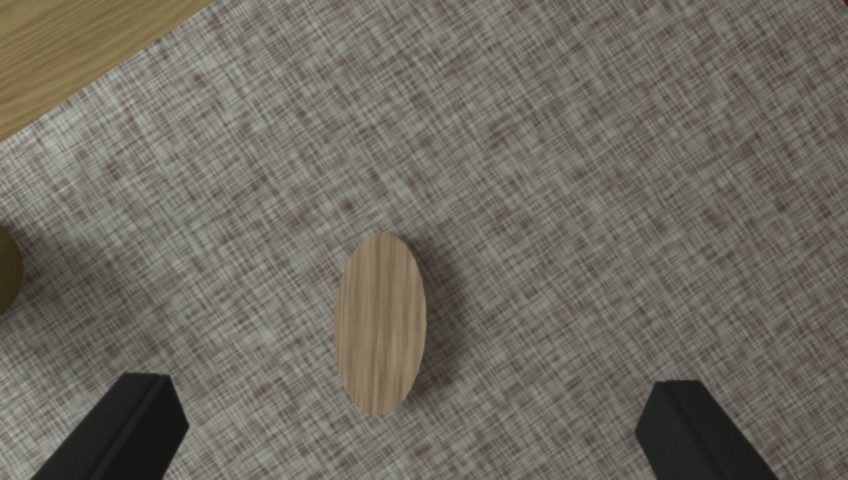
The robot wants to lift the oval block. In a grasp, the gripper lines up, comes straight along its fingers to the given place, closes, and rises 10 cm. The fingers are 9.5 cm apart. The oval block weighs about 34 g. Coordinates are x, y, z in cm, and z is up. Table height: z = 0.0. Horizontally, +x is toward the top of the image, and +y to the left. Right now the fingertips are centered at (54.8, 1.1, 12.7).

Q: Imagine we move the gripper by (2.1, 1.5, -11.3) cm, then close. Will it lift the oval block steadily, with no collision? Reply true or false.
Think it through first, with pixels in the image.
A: Open fingertips: (282, 264) and (485, 267)
Their height above the table: 1.4 cm
Way in: clear.
The fingers overlap it by 1.3 cm from their tips.
Width at the pads: 3.9 cm
Once gripped, the pads press on it about 15° from head-on.
Weight: about 34 g
Center of mass: (382, 319)
The pads can hold that.
Answer: true

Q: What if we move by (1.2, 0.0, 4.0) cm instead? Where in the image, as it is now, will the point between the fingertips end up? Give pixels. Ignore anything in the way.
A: (411, 435)

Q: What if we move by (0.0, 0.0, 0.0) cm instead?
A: (414, 402)
